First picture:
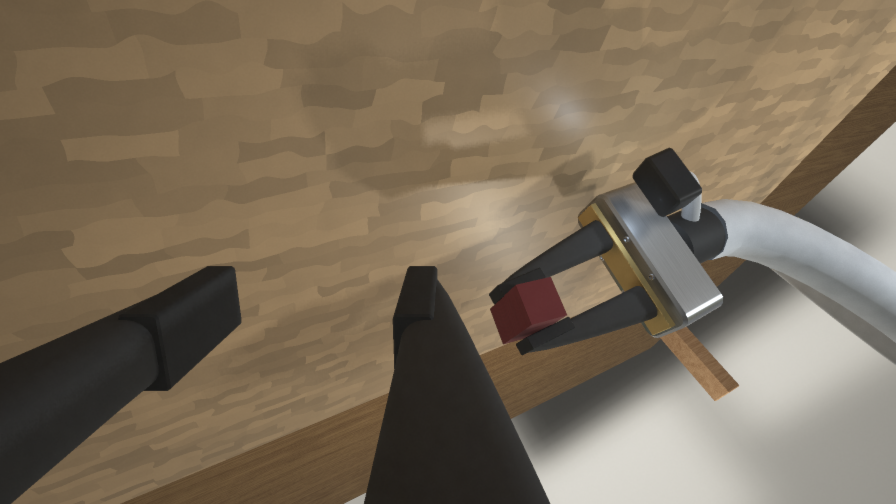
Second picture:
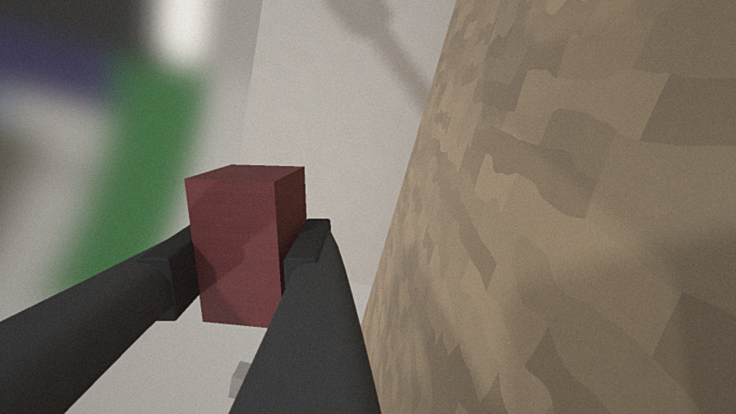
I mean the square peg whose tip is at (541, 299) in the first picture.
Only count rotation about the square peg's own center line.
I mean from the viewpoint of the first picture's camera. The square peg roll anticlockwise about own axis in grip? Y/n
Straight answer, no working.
no
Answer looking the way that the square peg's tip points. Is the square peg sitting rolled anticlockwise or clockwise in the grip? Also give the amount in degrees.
9 degrees anticlockwise
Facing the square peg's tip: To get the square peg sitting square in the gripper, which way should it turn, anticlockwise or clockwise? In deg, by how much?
9 degrees anticlockwise
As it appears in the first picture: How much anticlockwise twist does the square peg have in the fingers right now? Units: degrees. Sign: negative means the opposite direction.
-9
